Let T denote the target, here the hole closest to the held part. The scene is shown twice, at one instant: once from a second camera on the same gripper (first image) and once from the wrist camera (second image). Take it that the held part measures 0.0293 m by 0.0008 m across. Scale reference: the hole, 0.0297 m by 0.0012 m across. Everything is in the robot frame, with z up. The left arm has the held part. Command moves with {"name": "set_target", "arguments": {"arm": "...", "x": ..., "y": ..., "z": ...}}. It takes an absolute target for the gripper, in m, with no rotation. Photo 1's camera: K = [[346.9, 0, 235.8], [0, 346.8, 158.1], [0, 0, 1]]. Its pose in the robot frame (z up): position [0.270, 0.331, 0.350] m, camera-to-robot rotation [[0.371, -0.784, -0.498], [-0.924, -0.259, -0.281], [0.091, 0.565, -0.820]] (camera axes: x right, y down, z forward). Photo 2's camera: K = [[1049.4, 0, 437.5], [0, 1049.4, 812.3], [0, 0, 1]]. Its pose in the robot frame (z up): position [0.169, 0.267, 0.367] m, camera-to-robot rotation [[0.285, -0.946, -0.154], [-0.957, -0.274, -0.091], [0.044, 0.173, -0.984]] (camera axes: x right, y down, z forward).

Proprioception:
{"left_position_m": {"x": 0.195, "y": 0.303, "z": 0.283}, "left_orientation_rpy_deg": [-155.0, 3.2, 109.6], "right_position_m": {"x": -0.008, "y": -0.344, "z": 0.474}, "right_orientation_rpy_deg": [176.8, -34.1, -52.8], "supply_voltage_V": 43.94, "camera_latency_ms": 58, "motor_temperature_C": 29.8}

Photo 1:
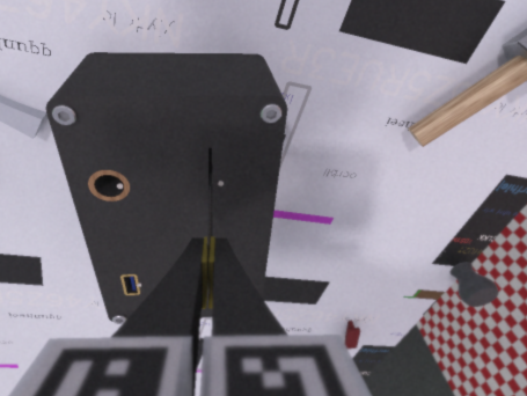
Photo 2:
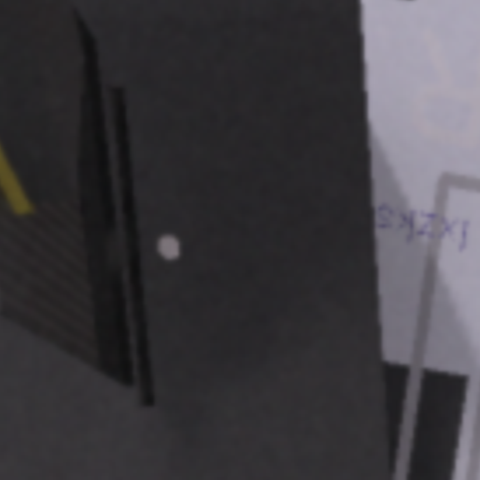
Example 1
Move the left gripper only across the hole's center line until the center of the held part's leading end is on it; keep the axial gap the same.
{"name": "set_target", "arguments": {"arm": "left", "x": 0.195, "y": 0.303, "z": 0.283}}
